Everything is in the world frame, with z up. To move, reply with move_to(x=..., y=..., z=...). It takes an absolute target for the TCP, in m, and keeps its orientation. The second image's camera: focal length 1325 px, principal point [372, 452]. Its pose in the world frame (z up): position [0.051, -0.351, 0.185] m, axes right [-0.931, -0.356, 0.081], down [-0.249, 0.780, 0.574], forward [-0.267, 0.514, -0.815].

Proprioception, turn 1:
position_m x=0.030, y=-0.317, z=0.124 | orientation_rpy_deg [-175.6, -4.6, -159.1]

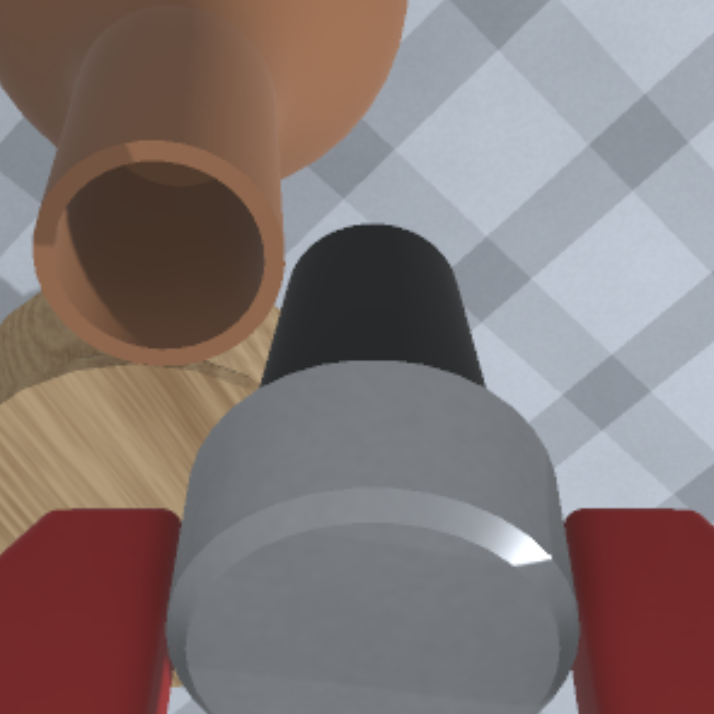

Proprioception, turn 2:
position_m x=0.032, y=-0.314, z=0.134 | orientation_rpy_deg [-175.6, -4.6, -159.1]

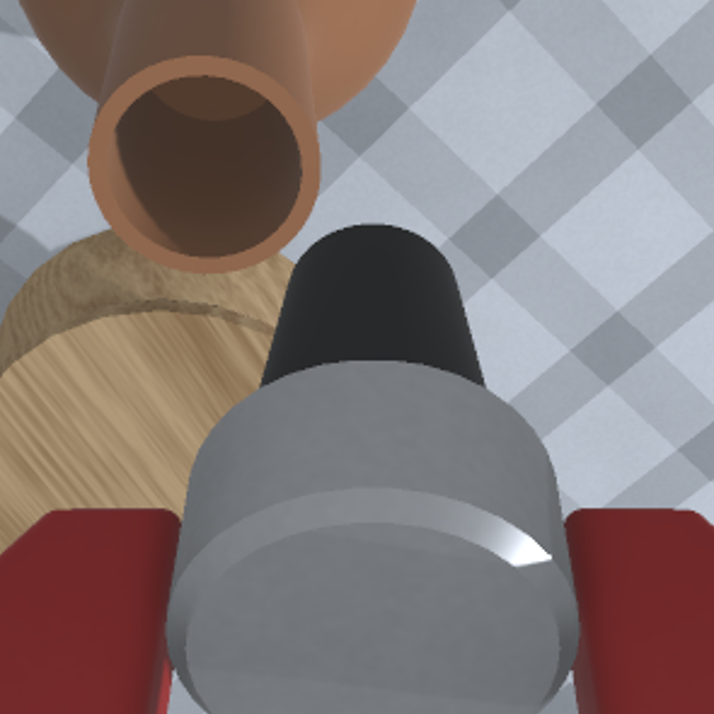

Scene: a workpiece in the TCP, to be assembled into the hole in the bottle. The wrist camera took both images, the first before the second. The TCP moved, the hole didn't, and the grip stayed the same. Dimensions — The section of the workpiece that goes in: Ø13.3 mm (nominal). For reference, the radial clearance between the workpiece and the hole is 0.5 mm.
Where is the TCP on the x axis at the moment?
0.032 m
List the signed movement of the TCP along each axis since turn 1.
x=0.002, y=0.003, z=0.010
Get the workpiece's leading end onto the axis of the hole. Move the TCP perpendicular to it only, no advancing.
move_to(x=0.042, y=-0.310, z=0.134)
